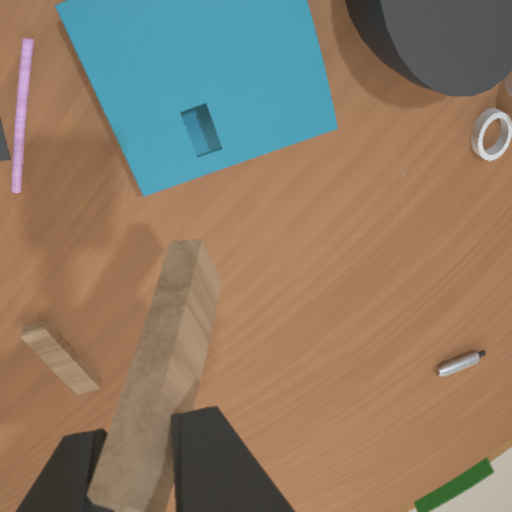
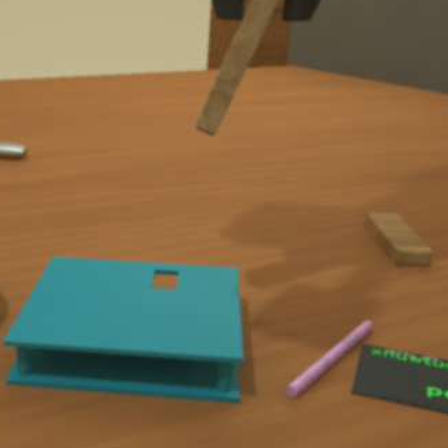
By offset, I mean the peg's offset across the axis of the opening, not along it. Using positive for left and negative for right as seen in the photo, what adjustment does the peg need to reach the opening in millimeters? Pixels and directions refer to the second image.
+12.4 mm

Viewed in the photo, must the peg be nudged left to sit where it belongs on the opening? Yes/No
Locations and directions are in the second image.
Yes

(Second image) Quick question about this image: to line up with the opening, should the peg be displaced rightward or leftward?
It should be displaced leftward.

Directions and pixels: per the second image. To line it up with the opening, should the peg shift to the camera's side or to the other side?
the camera's side

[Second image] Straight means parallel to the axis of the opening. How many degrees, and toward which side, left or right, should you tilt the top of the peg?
21 degrees, left

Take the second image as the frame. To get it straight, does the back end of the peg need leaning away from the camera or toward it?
Toward the camera

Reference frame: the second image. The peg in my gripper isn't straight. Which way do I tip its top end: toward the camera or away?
Toward the camera.
